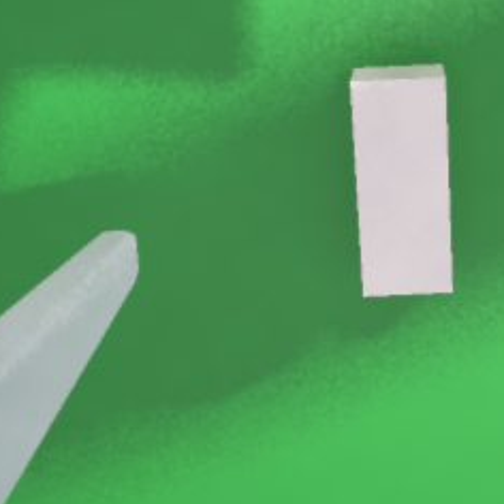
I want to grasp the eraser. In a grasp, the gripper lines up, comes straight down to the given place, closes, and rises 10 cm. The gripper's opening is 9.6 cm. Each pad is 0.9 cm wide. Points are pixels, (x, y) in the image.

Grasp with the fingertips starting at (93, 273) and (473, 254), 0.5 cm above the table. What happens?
It slips out as the fingers close.
